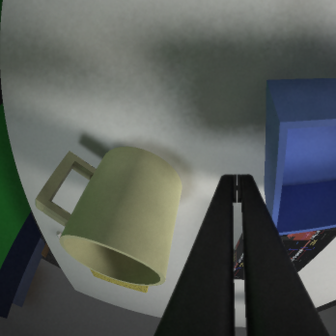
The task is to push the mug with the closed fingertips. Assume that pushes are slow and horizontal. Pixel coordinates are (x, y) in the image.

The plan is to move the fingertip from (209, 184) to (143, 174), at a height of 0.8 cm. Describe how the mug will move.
It slides, and turns counterclockwise by about 10° (seen from above).
